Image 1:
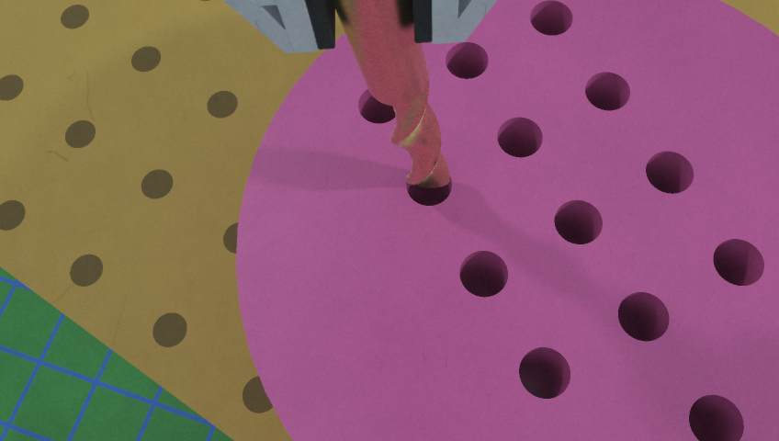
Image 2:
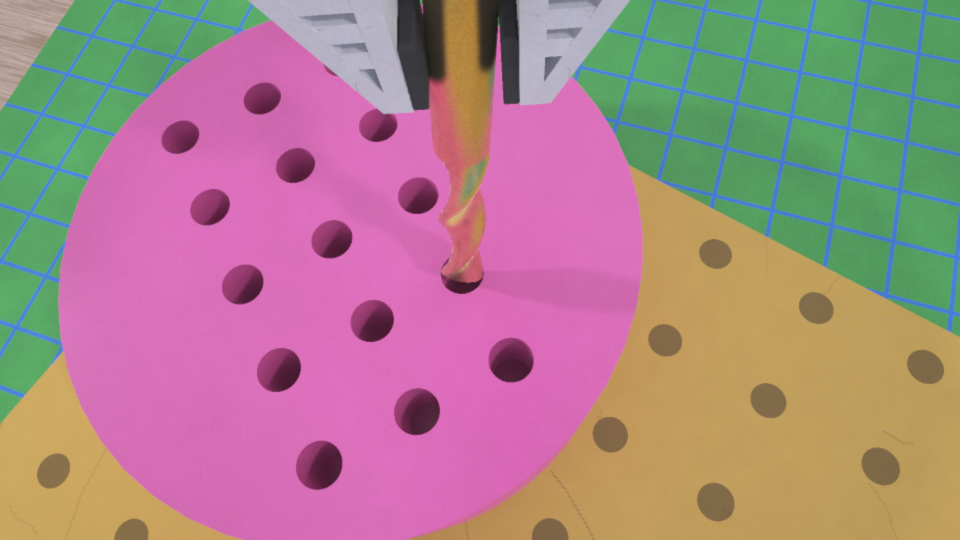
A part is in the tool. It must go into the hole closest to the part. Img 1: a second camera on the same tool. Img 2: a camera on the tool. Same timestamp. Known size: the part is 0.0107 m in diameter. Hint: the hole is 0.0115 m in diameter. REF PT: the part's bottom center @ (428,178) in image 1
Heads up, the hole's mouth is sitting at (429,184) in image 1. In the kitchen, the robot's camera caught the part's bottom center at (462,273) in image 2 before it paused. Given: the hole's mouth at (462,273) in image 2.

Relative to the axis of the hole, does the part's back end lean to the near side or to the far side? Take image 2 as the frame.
Far side
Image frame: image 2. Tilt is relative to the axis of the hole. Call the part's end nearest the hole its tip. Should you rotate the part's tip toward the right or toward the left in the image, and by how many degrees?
Toward the right, 6.1°
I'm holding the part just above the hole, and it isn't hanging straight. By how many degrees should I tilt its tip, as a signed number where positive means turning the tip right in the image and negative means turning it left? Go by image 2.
6.1°
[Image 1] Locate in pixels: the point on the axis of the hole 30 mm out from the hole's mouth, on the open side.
(427,128)
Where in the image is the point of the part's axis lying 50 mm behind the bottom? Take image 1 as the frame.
(401,91)
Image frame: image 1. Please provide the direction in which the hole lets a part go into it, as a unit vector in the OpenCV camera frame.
[0.06, 0.35, 0.94]
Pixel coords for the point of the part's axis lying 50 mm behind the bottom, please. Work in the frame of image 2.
(461,161)
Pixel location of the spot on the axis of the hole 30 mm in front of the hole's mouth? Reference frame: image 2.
(450,227)
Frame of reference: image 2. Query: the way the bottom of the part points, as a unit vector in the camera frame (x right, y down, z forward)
[-0.02, 0.43, 0.90]
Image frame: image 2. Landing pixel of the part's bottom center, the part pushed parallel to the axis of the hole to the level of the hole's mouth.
(462,276)
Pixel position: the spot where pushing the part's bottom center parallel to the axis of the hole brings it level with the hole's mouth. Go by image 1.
(428,181)
